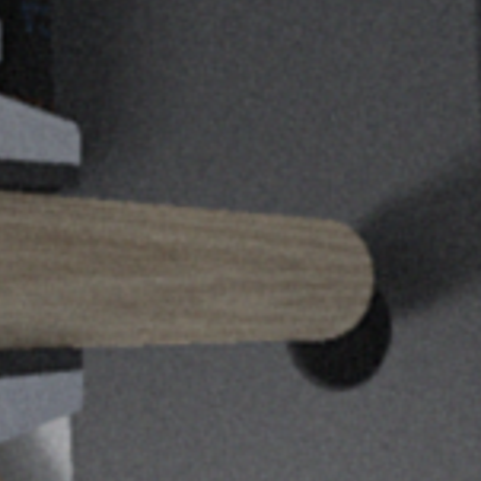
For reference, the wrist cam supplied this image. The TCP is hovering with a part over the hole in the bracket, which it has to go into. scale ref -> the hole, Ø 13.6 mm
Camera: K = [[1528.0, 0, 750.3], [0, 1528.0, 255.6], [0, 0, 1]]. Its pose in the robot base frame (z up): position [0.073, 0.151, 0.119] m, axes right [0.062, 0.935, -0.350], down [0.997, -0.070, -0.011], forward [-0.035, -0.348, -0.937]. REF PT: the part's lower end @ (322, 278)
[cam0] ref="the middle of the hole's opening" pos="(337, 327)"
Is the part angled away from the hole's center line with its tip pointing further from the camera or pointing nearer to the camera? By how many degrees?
0°

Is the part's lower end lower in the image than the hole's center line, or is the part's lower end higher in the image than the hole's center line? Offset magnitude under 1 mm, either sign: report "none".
Higher

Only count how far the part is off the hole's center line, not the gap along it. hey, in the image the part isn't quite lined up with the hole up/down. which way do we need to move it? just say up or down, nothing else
down

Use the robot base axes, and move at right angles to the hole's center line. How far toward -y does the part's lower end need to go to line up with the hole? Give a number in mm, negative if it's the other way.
3.1

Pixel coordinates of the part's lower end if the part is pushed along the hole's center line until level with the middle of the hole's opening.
(358, 278)

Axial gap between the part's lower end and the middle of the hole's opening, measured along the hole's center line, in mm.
6.6 mm

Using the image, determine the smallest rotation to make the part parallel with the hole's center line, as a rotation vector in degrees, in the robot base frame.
[0, 1, 0]

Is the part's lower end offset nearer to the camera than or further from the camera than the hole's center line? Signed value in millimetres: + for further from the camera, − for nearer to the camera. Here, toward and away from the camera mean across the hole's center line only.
-2.9

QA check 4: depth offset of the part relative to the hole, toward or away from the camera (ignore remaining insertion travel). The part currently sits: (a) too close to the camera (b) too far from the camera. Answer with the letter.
a

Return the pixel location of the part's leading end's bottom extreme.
(322, 338)

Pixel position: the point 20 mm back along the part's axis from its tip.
(194, 275)

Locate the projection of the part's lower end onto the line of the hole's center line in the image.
(301, 329)

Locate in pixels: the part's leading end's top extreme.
(321, 219)

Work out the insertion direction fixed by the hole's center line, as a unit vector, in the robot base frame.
[0.00, 0.00, -1.00]

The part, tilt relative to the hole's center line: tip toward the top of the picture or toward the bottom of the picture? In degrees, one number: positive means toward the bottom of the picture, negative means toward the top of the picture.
1

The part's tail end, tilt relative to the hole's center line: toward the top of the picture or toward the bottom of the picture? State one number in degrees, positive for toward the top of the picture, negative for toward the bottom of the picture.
1

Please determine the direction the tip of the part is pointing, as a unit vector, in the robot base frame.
[0.02, 0.00, -1.00]

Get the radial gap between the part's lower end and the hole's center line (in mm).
6.1 mm
